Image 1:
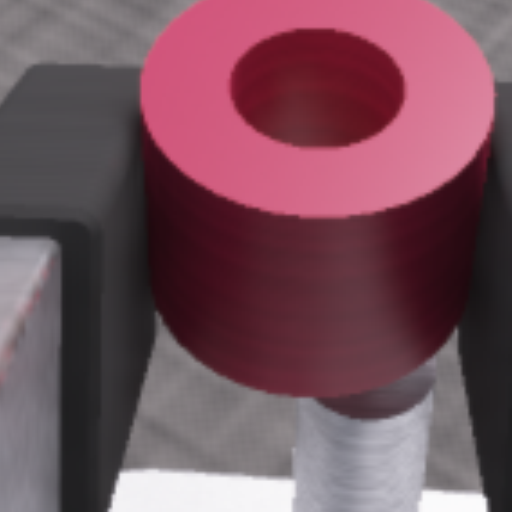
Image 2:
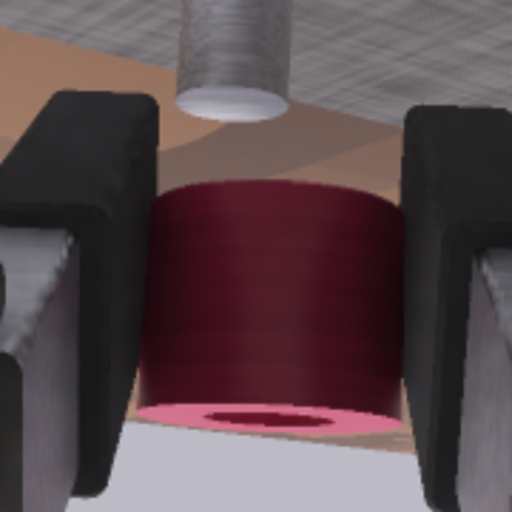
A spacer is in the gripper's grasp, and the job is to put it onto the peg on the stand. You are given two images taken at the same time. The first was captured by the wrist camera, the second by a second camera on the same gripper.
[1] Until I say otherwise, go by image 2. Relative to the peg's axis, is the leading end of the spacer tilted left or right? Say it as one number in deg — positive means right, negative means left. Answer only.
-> 0

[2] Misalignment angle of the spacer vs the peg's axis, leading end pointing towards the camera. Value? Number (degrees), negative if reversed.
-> 0

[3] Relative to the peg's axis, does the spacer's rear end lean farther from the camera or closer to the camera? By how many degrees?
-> 0°

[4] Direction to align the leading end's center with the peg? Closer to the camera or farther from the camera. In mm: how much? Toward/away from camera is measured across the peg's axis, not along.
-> 0 mm
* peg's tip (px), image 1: (367, 363)
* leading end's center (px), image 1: (309, 271)
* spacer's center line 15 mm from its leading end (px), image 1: (316, 102)
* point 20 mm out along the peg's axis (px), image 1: (383, 154)
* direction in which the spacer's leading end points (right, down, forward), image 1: [-0.02, 0.72, 0.69]
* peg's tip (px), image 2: (231, 104)
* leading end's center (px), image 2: (277, 211)
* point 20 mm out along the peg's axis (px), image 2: (218, 351)
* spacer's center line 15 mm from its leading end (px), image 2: (269, 402)
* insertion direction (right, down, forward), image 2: [0.04, -0.95, 0.30]
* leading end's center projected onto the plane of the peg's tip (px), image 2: (281, 108)
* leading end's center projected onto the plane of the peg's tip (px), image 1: (306, 355)

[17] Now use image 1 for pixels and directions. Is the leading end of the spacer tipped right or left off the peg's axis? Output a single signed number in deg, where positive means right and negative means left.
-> 0
